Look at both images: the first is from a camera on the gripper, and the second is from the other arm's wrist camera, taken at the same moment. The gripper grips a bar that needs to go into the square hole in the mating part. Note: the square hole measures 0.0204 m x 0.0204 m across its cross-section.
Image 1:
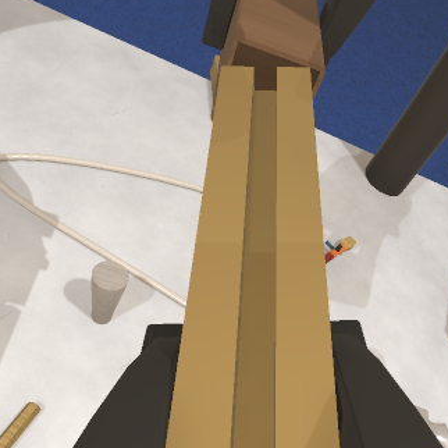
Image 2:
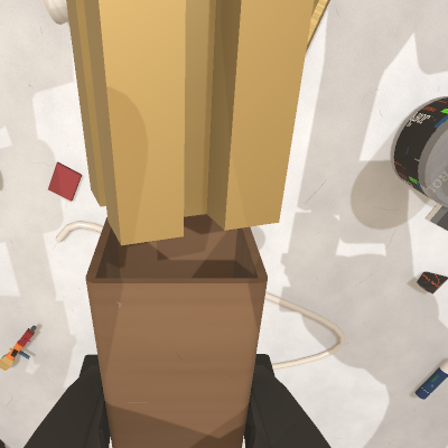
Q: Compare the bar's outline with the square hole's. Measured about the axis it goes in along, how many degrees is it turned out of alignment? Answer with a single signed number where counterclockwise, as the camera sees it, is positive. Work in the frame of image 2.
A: +19 degrees

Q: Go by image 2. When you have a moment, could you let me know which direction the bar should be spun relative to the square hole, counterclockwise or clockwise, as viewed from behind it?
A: Clockwise

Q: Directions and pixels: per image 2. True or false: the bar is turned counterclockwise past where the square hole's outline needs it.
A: True
